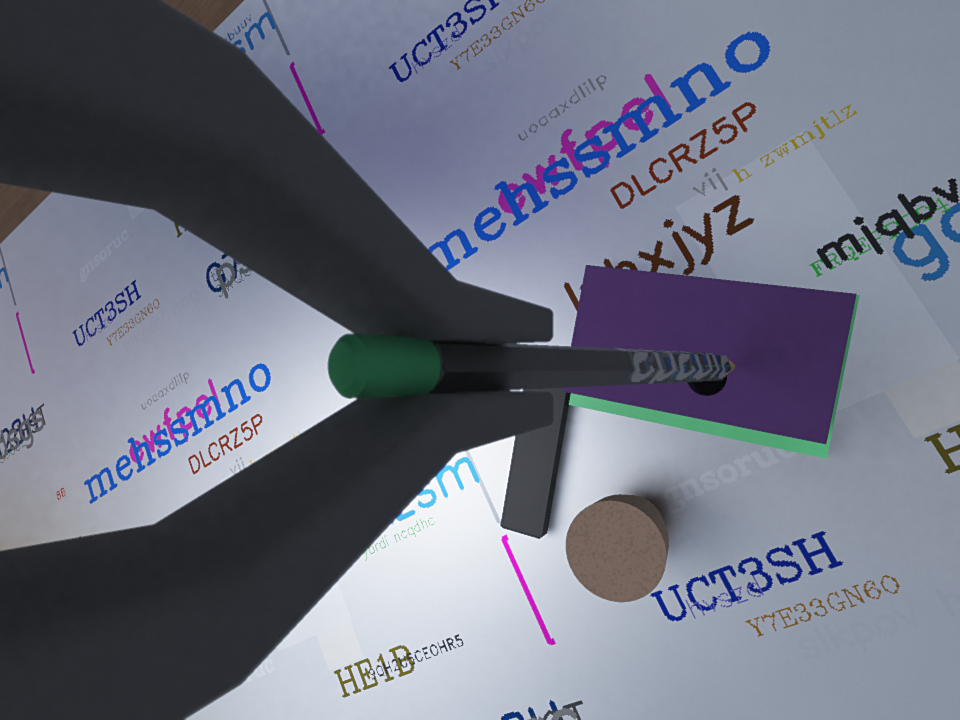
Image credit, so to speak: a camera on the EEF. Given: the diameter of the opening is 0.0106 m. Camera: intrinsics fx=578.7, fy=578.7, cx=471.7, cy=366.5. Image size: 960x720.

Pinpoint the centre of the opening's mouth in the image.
(706,377)
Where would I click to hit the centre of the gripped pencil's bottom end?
(734,366)
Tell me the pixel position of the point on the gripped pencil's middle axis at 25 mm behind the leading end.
(699,366)
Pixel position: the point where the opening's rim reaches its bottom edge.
(706,395)
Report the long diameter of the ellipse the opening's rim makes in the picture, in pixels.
41
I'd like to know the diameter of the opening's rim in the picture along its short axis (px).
37
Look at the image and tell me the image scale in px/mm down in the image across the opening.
3.5
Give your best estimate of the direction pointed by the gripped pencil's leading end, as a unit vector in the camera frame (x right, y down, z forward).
[0.68, 0.00, 0.74]
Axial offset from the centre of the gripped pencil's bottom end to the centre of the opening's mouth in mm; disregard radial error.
Can't tell exactly from nearly end-on: roughly 0 to 7 mm. A side view would help.
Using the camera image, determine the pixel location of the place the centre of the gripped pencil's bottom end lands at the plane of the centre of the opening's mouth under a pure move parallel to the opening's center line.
(734,366)
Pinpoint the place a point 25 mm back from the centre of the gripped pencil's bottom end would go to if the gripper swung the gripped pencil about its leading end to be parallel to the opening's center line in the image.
(736,362)
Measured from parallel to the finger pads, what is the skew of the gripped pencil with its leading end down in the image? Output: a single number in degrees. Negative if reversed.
0
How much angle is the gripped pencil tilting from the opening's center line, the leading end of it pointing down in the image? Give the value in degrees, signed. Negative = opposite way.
-2
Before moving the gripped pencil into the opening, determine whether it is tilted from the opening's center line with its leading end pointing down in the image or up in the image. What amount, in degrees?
2 degrees up
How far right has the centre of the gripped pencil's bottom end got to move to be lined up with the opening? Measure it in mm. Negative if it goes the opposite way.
-7.3
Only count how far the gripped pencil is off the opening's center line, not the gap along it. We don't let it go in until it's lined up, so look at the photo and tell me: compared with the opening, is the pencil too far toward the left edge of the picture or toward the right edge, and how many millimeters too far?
Toward the right edge, 7.3 mm
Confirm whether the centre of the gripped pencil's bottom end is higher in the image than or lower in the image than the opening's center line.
higher
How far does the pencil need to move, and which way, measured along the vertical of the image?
2.8 mm toward the bottom
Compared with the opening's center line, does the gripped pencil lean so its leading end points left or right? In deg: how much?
19 degrees right
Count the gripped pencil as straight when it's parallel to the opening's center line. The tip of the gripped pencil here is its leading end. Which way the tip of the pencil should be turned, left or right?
It should be turned to the left.
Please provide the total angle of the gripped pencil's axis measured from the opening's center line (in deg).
19
